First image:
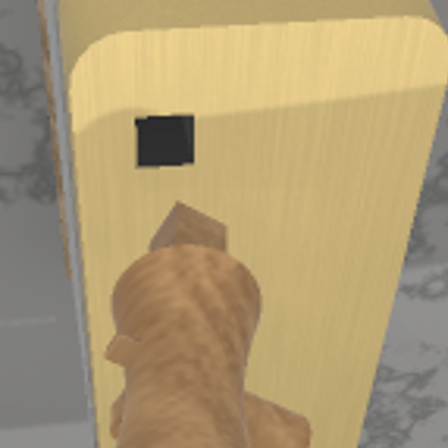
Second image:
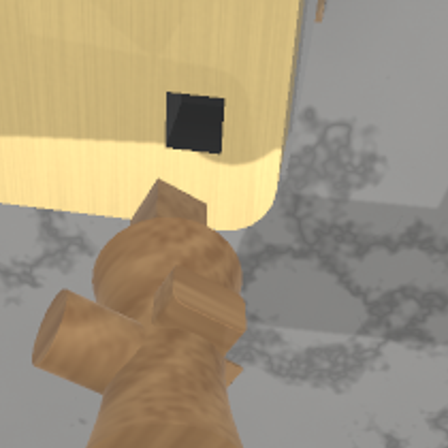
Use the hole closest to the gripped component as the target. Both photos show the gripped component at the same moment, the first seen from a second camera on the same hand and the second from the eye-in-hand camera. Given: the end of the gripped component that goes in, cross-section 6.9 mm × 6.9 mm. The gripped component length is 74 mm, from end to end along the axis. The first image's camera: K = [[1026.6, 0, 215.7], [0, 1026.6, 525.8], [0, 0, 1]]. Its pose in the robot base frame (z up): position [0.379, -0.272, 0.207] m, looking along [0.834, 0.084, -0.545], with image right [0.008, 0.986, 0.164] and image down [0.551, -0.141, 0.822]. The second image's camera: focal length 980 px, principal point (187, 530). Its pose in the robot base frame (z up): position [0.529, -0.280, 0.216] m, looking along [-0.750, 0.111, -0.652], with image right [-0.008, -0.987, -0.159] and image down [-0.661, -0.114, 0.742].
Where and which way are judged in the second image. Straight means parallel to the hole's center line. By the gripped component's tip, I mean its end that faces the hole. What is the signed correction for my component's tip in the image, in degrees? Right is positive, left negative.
10°
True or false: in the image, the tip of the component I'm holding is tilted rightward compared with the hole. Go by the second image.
False
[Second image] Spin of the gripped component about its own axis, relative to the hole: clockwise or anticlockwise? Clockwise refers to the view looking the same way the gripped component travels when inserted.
Clockwise
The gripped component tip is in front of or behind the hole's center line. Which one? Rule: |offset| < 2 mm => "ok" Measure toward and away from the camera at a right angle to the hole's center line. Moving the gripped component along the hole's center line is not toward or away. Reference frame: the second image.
ok
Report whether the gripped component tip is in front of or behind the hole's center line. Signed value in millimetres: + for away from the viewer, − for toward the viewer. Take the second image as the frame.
1
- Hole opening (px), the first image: (165, 141)
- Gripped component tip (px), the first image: (188, 232)
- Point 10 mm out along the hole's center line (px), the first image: (175, 189)
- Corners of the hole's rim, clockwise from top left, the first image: (135, 117), (194, 113), (193, 164), (136, 168)
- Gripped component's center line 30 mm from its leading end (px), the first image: (184, 409)
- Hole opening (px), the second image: (194, 123)
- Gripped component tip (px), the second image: (168, 210)
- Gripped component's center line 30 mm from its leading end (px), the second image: (165, 380)
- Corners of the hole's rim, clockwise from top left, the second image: (166, 91), (225, 98), (221, 154), (165, 147)
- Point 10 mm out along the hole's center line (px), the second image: (182, 160)
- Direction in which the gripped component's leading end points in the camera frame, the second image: [0.00, -0.79, 0.61]
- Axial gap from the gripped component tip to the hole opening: 20 mm
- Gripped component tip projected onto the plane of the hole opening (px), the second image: (193, 133)
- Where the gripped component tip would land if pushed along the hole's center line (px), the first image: (165, 132)
